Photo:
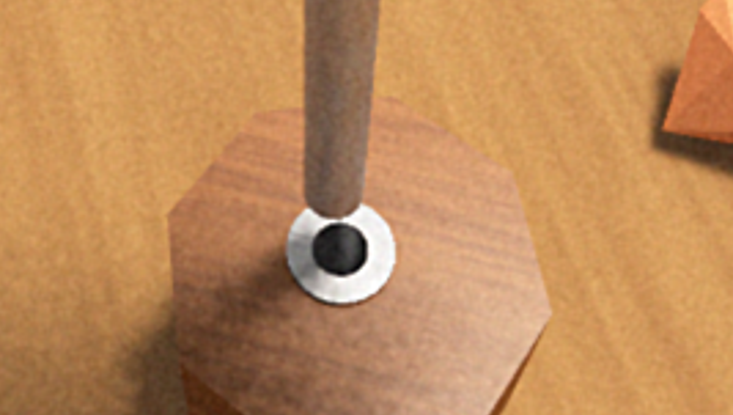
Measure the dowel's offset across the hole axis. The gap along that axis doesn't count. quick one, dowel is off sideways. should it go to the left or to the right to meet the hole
to the right

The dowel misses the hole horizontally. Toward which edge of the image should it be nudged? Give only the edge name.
right

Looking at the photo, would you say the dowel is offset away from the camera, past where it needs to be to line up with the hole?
Yes
